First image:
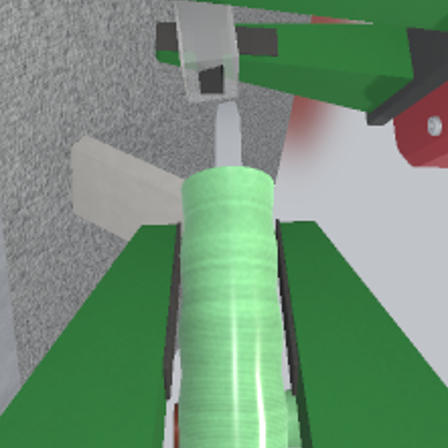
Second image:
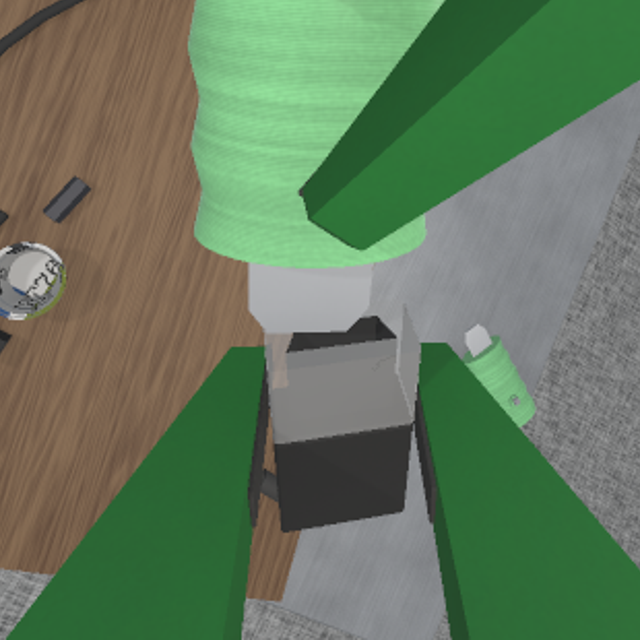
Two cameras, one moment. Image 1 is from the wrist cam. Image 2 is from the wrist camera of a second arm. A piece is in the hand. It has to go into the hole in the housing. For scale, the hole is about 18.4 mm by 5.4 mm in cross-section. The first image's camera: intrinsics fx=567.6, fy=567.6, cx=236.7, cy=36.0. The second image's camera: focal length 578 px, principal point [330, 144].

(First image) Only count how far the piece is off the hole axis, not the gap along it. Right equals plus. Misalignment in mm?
2.2 mm
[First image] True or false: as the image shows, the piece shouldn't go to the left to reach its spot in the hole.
False
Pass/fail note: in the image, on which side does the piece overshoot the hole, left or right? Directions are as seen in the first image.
Right
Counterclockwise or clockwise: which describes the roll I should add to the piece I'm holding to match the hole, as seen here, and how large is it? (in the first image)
Counterclockwise, 3°.
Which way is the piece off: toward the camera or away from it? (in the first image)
Away from the camera, 5.7 mm.
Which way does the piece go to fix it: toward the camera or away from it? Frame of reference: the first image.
Toward the camera, 5.7 mm.
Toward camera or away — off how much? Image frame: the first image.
5.7 mm away from the camera.
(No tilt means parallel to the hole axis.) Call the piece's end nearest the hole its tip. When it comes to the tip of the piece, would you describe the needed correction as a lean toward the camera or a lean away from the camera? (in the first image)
Toward
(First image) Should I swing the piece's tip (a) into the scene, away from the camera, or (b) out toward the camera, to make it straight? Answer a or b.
b
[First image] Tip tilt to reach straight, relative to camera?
5° toward the camera.
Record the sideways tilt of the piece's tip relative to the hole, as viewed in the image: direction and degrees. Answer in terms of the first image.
Right, 6°
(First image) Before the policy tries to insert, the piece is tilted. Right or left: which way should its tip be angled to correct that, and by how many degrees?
Left, 6 degrees
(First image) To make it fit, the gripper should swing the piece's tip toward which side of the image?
Left
